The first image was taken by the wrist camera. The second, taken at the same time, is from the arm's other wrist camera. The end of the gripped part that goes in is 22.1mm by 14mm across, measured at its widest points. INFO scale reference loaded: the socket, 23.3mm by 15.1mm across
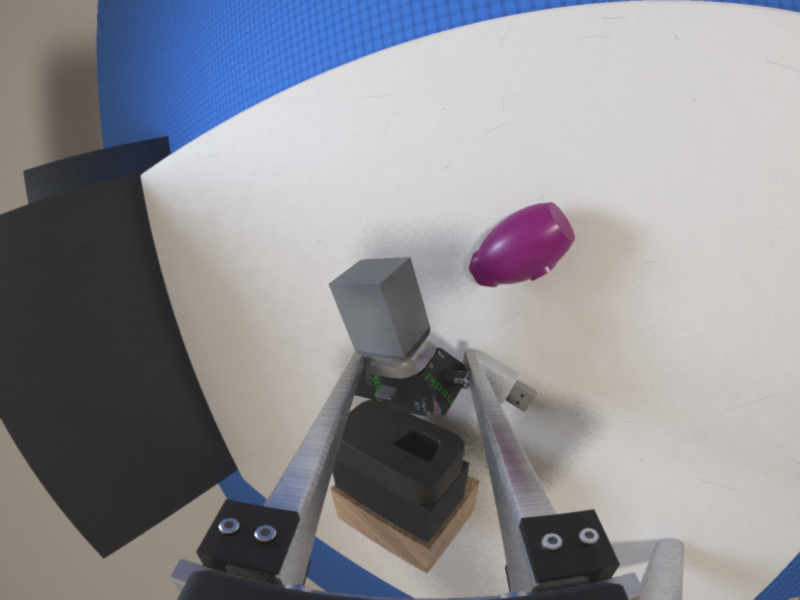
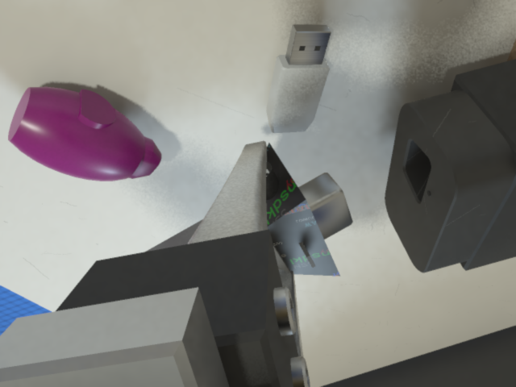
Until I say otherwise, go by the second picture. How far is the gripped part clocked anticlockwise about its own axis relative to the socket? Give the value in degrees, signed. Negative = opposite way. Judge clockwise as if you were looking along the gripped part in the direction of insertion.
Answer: 4.4
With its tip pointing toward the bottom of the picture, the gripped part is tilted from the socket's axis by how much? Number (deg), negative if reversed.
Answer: -14.1
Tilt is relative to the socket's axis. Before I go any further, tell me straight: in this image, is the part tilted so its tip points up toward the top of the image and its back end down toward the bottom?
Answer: Yes
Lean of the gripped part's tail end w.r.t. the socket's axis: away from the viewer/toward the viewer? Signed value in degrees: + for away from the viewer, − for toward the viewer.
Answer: 3.5
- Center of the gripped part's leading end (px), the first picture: (415, 403)
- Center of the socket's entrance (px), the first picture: (418, 443)
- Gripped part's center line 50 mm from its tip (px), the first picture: (384, 316)
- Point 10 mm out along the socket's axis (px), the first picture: (419, 430)
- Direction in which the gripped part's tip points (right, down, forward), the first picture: [0.27, 0.86, 0.43]
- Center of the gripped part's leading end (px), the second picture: (339, 195)
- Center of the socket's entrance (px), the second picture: (415, 169)
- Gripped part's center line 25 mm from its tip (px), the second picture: (279, 229)
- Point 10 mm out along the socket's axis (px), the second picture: (388, 176)
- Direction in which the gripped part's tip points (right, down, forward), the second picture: [0.87, -0.49, -0.02]
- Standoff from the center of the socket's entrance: 28.9 mm
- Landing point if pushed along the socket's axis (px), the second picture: (415, 174)
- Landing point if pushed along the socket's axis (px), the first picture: (415, 444)
